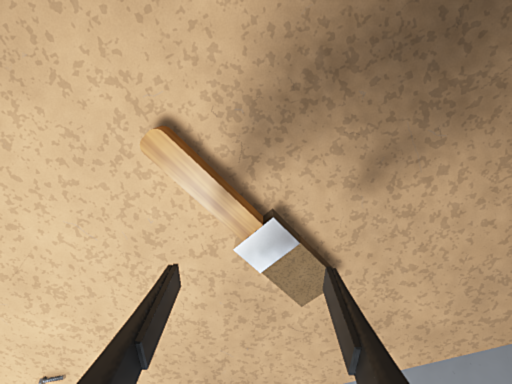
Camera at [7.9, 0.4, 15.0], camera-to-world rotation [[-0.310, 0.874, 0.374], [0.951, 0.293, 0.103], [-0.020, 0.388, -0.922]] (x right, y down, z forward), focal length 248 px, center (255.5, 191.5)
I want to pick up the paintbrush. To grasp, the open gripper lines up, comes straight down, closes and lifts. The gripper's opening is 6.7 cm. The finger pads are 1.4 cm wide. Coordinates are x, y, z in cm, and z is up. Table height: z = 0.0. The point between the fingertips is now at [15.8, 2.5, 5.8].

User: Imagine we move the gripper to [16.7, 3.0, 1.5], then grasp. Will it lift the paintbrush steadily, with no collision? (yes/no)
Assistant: no

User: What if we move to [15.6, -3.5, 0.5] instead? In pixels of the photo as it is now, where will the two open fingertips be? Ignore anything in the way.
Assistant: [112, 190] and [217, 191]

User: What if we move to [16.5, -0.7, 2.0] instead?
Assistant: [144, 225] and [254, 227]
